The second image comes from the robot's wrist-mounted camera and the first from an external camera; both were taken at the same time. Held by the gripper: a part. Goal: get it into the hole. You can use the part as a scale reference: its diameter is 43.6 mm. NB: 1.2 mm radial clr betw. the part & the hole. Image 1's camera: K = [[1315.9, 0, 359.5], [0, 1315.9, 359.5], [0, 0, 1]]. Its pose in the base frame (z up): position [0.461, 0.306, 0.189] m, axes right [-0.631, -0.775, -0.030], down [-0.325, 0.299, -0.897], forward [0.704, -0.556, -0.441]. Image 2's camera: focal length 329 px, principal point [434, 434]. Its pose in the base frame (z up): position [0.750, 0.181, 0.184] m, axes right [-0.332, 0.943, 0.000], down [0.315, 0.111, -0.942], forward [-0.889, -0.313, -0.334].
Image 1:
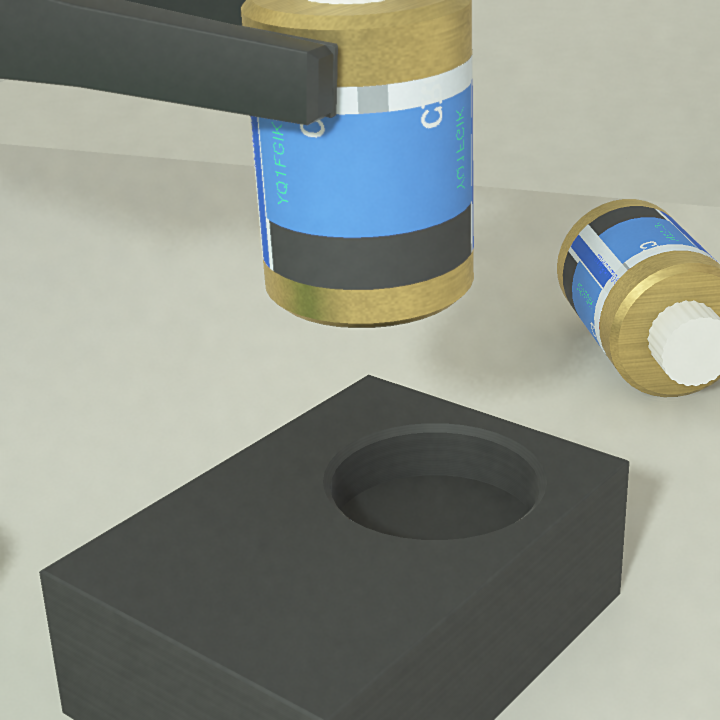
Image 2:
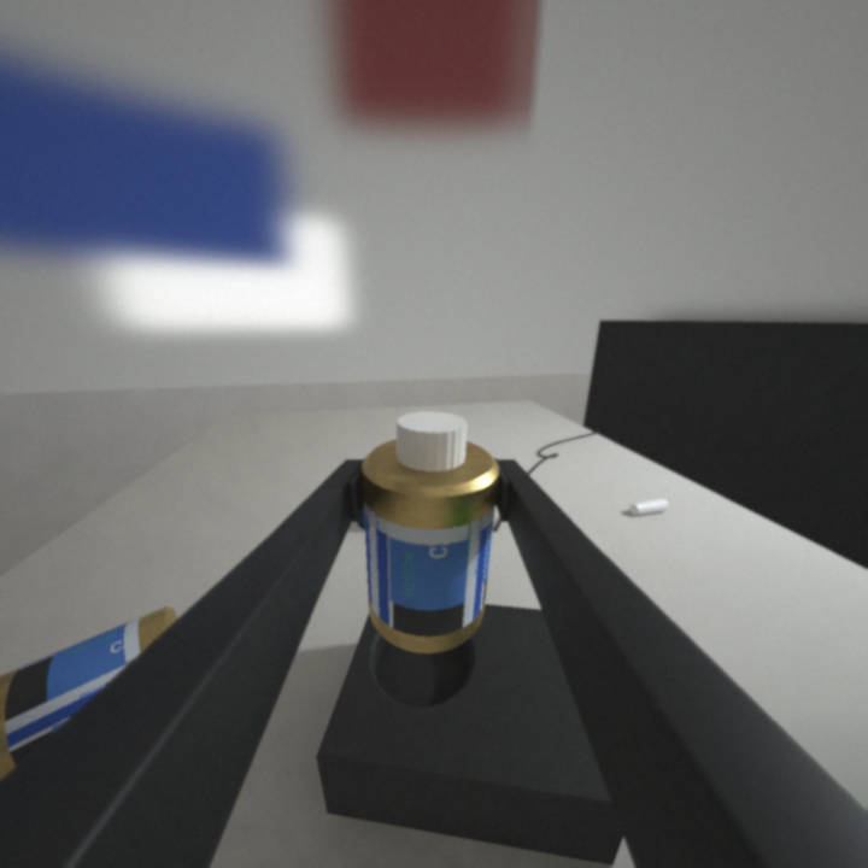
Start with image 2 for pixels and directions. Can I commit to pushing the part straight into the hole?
Not yet. Shift the part 2 mm left and 14 mm away from the camera. Then guide it straight in.
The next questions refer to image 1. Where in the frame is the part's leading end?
[369, 286]
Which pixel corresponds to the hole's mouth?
[434, 477]
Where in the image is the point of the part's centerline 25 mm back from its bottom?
[364, 172]
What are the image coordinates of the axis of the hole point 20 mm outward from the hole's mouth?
[434, 397]
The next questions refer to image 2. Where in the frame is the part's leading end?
[426, 602]
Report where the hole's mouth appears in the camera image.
[422, 650]
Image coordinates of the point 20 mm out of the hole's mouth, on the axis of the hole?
[422, 618]
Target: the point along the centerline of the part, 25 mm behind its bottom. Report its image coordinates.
[428, 548]
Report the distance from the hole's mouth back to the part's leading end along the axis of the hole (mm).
44
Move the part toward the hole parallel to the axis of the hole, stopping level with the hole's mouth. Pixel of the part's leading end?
[427, 681]
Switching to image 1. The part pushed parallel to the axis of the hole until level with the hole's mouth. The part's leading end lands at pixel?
[374, 466]
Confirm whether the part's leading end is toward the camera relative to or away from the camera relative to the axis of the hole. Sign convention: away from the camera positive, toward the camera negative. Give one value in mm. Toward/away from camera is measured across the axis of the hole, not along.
5
